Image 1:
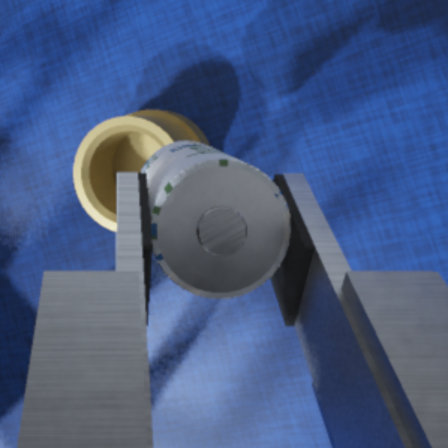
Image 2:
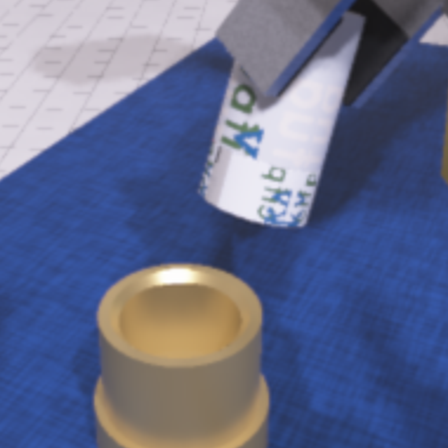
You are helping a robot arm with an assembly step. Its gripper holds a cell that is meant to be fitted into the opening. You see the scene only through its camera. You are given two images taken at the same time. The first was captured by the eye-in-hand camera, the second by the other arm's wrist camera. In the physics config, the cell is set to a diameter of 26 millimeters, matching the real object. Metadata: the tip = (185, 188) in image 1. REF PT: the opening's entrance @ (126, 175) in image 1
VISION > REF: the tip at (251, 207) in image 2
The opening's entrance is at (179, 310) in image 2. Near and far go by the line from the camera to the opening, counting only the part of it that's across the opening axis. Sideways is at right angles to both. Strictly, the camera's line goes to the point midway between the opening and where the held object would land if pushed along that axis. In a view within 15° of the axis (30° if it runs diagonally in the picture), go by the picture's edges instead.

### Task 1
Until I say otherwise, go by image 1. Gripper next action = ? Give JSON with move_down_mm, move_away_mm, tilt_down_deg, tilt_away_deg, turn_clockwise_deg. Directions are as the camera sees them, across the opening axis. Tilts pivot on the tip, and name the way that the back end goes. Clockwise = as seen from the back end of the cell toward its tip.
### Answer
{"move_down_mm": -9.9, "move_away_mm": 21.2, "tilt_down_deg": -9, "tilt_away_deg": 20, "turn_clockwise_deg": 0}
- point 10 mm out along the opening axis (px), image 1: (115, 178)
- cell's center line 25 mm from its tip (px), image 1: (200, 205)
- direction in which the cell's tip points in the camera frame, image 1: [-0.03, -0.06, 1.00]
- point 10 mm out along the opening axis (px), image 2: (179, 273)
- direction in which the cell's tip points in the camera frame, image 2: [-0.26, 0.96, 0.10]
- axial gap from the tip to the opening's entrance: 17.5 mm
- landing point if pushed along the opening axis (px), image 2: (250, 270)
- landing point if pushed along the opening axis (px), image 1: (200, 180)
